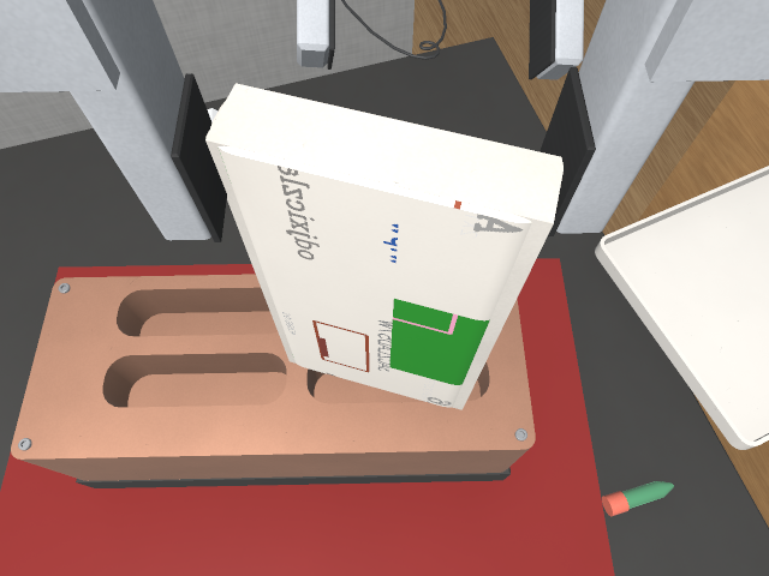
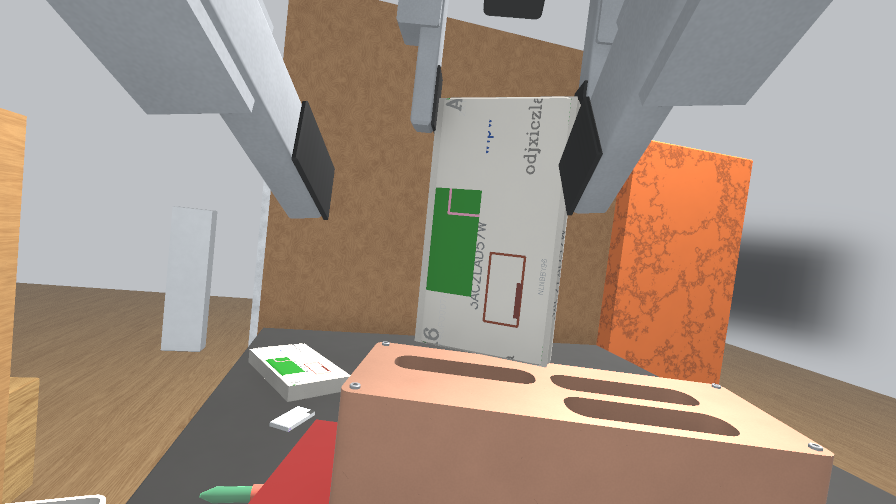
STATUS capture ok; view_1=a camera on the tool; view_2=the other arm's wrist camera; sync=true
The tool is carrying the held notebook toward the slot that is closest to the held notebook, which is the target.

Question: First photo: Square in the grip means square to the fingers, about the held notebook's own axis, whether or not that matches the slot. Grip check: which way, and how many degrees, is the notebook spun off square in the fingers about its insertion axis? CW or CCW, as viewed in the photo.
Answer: CW 17°

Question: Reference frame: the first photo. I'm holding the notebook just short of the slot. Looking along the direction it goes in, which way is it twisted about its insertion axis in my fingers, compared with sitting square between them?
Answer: Clockwise

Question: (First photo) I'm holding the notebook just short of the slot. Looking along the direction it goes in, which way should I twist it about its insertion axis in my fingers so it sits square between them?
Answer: Counterclockwise

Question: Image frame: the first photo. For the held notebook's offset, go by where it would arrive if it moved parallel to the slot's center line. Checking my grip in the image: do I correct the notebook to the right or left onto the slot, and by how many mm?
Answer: Right, 7.7 mm

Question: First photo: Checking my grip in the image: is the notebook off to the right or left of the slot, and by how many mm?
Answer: Left, 7.7 mm

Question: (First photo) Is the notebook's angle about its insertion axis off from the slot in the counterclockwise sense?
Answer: No.

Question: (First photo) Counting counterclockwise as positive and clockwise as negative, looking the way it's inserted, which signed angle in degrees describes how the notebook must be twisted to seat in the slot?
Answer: 17°

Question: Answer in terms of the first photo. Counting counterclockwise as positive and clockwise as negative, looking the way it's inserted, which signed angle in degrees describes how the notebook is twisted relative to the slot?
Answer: -17°
